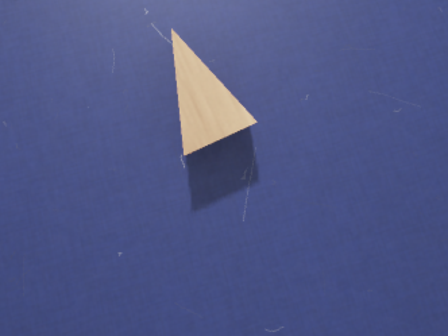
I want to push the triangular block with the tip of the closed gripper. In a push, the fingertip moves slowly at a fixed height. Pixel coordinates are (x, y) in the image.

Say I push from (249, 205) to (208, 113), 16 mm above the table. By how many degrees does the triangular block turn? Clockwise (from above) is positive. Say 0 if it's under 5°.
0
